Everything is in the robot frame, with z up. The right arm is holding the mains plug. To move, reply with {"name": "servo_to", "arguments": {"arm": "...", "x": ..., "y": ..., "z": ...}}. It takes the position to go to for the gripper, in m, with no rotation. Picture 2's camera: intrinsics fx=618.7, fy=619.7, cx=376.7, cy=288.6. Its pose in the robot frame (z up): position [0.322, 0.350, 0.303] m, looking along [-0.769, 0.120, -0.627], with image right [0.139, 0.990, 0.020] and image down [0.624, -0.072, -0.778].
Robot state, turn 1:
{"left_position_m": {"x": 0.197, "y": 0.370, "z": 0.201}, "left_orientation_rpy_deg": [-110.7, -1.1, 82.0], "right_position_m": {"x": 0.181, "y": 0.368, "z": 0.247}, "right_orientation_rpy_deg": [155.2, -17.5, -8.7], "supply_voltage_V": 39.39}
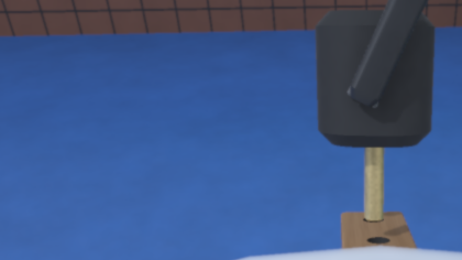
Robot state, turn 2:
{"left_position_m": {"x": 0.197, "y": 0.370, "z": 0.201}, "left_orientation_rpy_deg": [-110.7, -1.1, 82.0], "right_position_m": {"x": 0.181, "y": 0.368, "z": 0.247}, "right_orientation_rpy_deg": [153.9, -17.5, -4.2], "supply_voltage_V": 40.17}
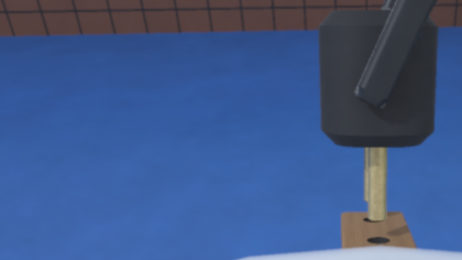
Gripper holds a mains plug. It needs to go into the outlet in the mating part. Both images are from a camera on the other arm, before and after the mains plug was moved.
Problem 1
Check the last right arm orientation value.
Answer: [153.9, -17.5, -4.2]

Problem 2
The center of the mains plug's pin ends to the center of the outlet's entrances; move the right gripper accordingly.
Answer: {"name": "servo_to", "arguments": {"arm": "right", "x": 0.183, "y": 0.368, "z": 0.242}}

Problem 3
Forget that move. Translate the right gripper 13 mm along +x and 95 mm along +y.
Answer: {"name": "servo_to", "arguments": {"arm": "right", "x": 0.194, "y": 0.463, "z": 0.247}}
